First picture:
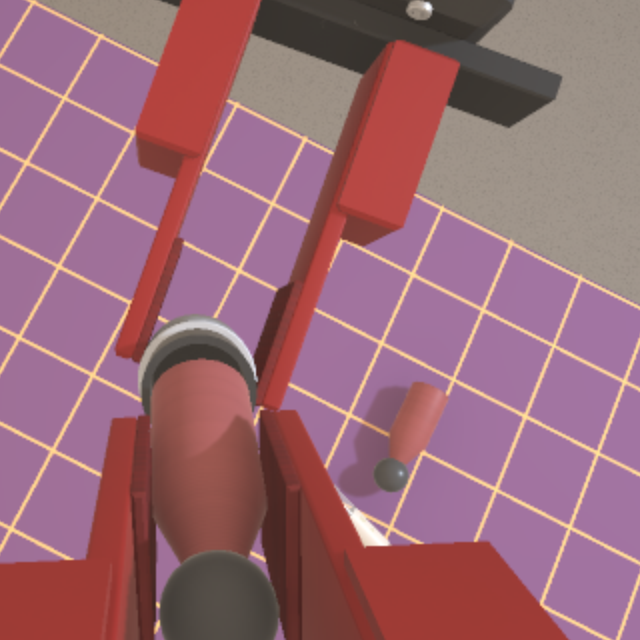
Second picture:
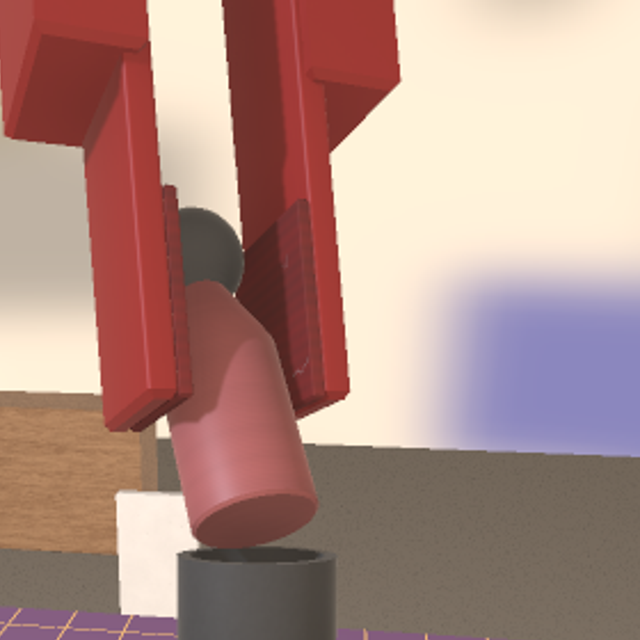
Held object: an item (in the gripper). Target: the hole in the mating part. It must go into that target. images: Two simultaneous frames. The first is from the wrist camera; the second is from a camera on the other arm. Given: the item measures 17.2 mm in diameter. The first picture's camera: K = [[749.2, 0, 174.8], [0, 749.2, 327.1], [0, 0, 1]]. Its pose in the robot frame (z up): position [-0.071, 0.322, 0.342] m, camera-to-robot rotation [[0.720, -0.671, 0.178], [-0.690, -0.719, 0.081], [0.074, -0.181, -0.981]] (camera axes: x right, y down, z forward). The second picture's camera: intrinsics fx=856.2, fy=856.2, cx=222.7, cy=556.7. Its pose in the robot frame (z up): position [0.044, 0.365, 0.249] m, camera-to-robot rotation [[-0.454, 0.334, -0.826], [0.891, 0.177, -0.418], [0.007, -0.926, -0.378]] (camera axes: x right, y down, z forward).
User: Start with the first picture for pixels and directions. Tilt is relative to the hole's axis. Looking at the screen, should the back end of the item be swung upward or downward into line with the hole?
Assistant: upward
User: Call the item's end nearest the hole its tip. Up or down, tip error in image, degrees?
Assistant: Up 30°
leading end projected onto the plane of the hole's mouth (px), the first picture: (199, 392)
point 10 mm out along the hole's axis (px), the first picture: (200, 402)
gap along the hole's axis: 4.2 mm
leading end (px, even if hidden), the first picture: (199, 396)
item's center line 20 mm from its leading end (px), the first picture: (207, 479)
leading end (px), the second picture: (256, 523)
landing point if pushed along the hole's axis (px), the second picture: (256, 554)
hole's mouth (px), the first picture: (198, 392)
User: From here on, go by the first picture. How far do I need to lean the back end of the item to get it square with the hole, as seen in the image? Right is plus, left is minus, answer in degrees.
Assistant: -2°
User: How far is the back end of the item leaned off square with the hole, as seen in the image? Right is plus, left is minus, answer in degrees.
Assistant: 2°
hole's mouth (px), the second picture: (256, 554)
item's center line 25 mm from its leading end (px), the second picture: (217, 364)
